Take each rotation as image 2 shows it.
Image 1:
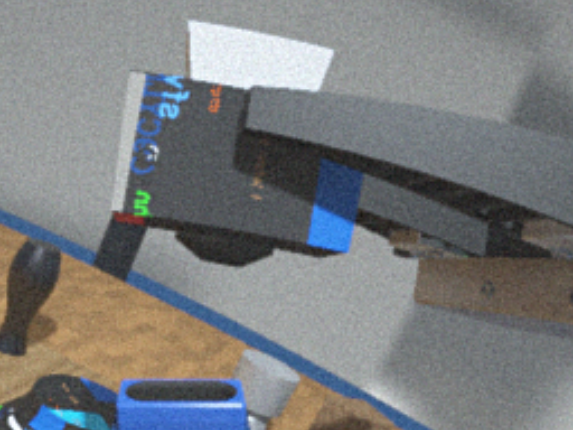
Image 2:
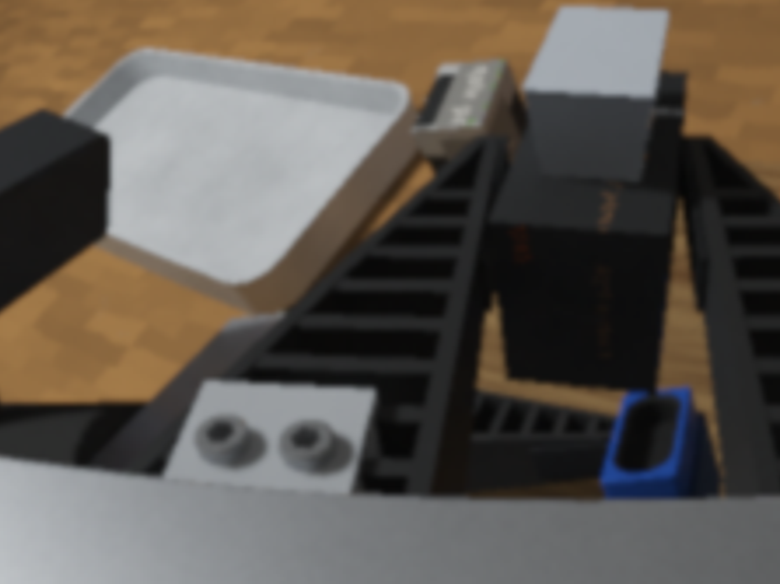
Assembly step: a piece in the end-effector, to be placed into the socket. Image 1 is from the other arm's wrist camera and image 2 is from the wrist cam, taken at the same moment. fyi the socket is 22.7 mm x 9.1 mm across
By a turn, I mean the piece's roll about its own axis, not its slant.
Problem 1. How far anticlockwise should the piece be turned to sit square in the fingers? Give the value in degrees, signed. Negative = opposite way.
+8
